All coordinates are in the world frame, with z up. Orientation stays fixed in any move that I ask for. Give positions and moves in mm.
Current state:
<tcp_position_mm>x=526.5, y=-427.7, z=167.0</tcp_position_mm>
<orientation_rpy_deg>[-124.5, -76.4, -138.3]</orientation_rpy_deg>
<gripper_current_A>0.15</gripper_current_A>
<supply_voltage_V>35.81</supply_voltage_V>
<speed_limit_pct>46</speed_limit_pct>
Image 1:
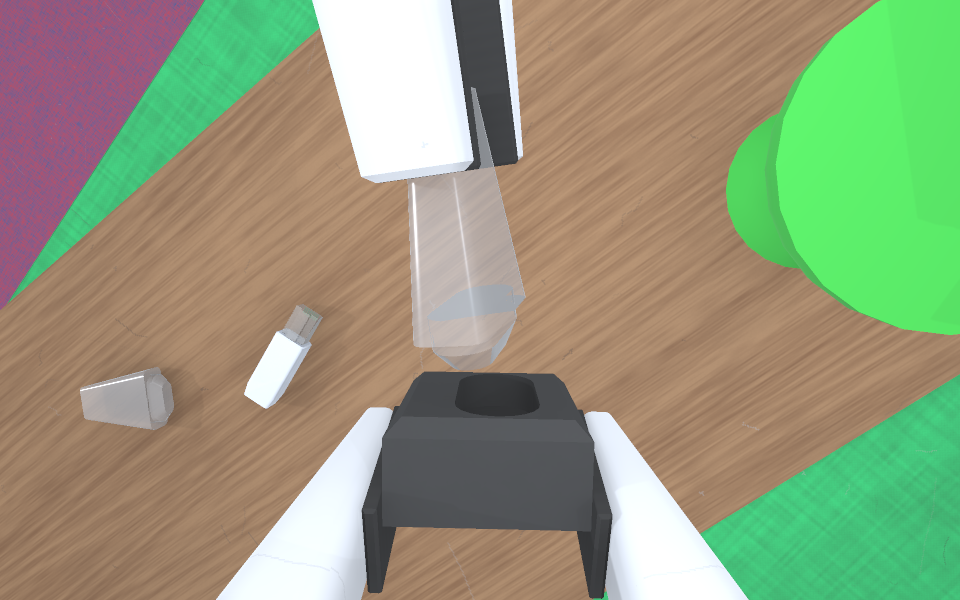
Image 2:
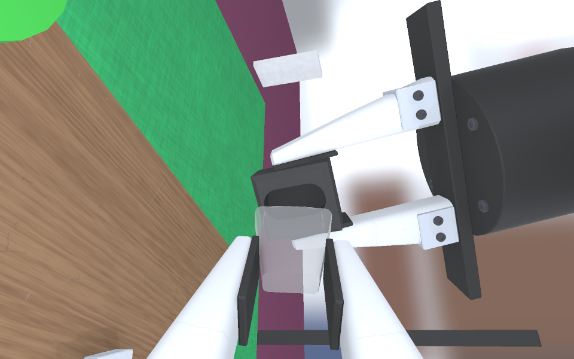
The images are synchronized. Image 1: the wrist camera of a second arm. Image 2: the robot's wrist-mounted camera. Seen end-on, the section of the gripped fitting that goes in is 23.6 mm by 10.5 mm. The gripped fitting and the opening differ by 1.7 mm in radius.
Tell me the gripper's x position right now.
526.5
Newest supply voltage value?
35.81 V
